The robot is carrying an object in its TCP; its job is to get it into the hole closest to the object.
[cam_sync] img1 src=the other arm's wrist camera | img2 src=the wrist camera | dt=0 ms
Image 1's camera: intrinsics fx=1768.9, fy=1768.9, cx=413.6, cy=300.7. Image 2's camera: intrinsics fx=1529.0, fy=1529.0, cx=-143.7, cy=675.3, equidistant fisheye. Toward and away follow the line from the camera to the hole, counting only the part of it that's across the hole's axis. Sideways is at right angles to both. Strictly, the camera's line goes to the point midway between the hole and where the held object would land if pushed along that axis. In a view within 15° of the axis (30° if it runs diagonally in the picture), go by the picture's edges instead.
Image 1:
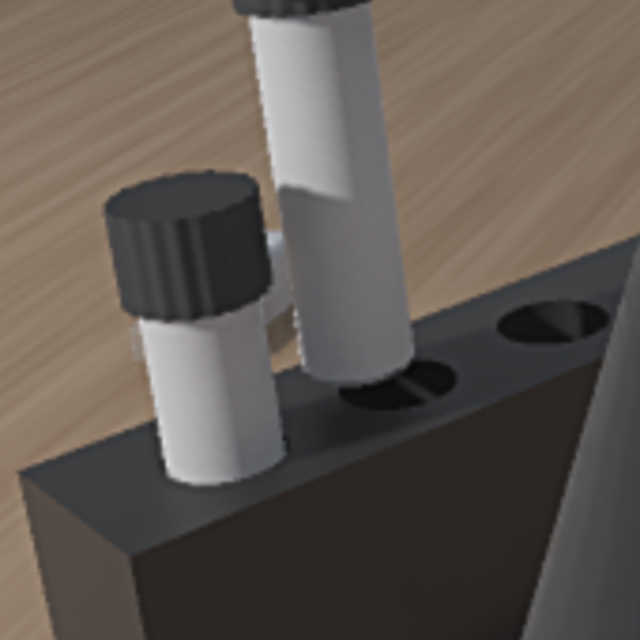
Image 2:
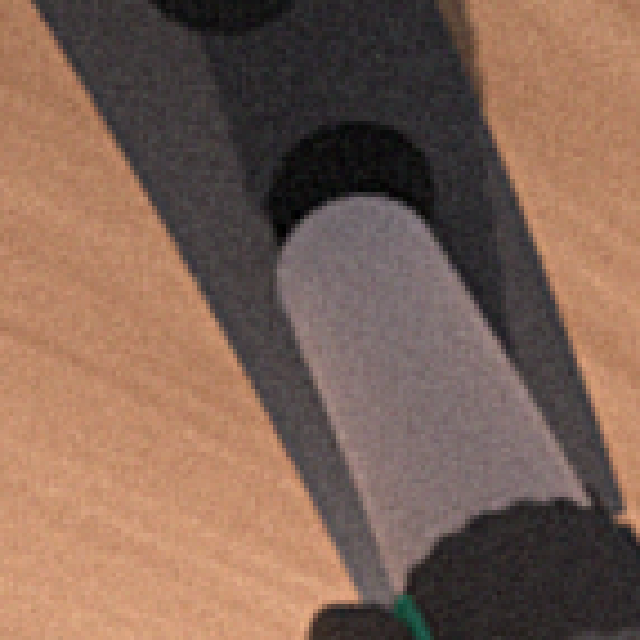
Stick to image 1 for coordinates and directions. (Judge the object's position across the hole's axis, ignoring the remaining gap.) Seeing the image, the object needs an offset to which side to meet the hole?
The right
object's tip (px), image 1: (358, 364)
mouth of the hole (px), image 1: (398, 383)
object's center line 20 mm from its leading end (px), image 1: (338, 216)
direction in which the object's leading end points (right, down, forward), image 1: [0.11, 0.92, 0.37]
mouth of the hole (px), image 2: (352, 201)
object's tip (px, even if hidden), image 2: (355, 266)
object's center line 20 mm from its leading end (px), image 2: (416, 386)
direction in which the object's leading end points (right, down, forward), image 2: [0.04, -0.67, 0.74]
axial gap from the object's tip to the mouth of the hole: 3.4 mm
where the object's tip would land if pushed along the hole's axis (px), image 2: (346, 249)
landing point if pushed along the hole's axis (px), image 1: (362, 389)
